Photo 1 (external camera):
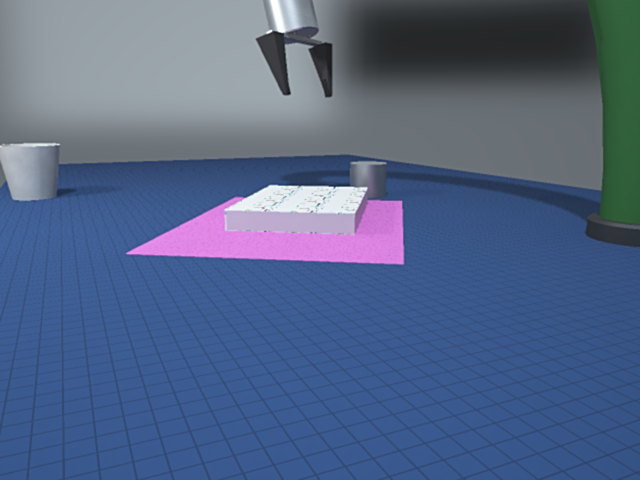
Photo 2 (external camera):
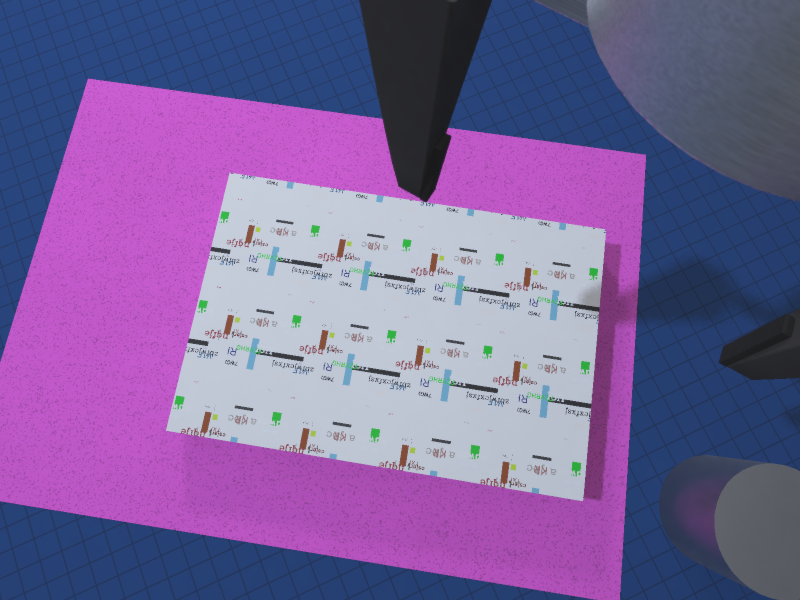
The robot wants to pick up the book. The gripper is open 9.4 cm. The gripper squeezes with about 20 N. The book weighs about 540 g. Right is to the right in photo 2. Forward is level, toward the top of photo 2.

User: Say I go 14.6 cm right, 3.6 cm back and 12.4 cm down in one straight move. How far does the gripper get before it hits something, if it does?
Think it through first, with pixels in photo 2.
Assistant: Path of the gripper's tip: [570, 273] to [789, 405]
Height above the table: 14.6 cm to 2.2 cm
Nothing is in the way.
Answer: All the way
